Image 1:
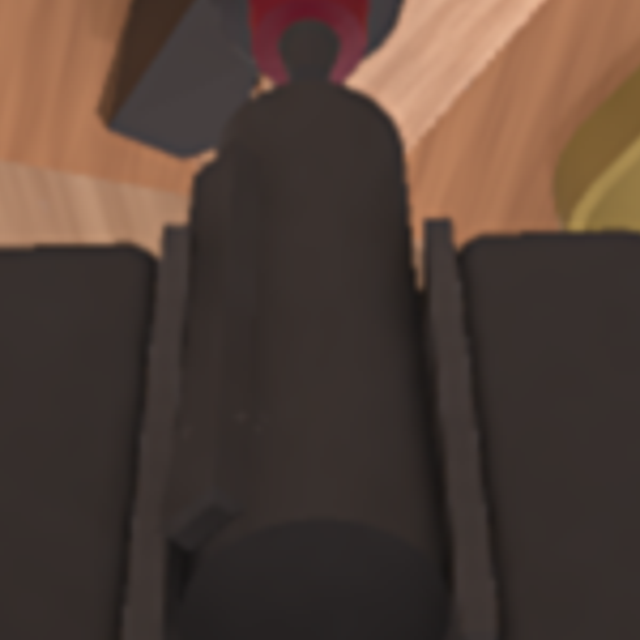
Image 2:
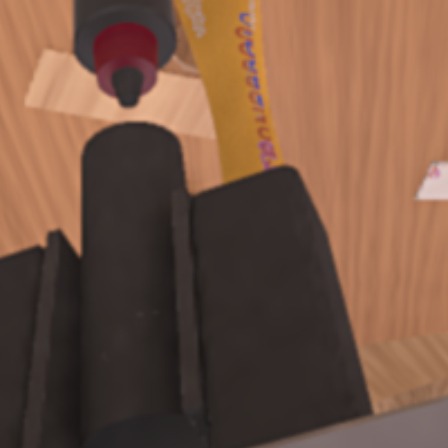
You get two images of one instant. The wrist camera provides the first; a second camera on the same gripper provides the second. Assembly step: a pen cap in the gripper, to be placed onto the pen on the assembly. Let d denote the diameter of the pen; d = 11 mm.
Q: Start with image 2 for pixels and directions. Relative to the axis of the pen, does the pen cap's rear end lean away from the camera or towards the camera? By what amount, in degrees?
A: 0°
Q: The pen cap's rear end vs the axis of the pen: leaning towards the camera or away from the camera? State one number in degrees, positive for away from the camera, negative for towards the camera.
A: 0
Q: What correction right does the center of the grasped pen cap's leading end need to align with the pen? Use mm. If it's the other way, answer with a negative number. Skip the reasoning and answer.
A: 0.0
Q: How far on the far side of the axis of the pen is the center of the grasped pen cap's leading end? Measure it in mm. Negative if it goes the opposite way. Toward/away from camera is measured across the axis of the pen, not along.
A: 0.0
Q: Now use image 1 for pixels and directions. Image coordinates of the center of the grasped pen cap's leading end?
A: [310, 156]
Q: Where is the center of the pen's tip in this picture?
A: [309, 79]
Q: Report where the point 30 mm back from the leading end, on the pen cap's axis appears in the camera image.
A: [313, 482]
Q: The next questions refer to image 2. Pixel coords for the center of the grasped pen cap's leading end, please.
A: [132, 153]
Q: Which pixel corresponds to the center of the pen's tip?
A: [128, 101]
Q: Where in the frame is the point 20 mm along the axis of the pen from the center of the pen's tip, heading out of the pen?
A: [135, 212]
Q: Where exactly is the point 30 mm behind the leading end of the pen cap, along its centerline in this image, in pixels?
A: [145, 363]
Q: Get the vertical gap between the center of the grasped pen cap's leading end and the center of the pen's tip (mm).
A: 10.0 mm
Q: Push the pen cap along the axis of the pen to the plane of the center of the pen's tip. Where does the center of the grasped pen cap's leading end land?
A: [128, 101]
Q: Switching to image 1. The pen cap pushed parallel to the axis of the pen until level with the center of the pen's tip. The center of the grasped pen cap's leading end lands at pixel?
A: [309, 79]
